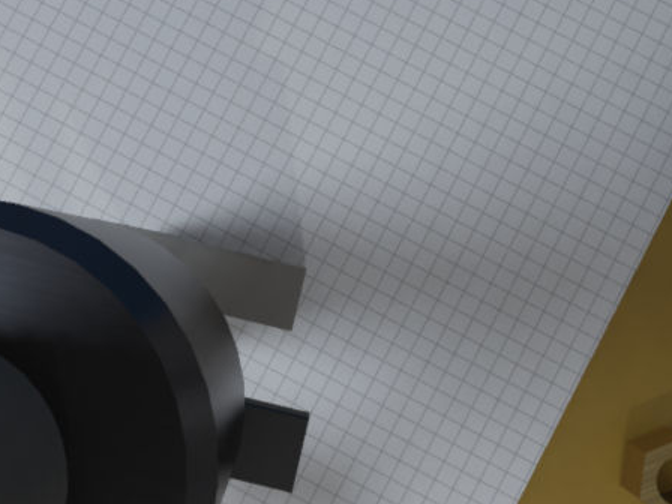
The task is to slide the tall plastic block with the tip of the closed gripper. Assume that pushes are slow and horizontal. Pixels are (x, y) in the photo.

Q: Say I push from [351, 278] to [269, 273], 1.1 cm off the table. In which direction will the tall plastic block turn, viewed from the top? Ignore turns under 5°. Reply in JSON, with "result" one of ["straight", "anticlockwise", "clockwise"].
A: {"result": "straight"}
